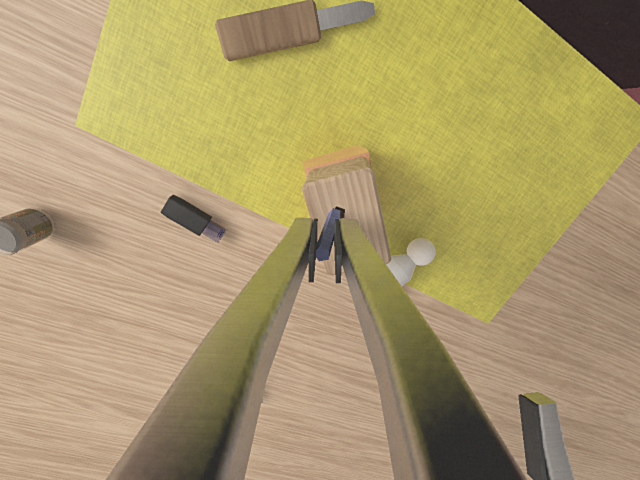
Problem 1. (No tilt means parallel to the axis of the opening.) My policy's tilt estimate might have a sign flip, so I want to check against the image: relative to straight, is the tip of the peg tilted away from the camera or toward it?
The tip is tilted toward the camera.
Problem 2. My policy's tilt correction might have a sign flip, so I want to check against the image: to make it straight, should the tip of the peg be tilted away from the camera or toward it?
The tip should be tilted away from the camera.
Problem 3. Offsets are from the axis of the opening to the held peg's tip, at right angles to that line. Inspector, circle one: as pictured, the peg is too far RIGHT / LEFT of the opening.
Left
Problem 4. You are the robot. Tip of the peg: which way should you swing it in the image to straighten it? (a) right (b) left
b
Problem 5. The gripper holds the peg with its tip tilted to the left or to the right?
The tip is tilted to the right.
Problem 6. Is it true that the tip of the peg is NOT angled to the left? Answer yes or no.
yes
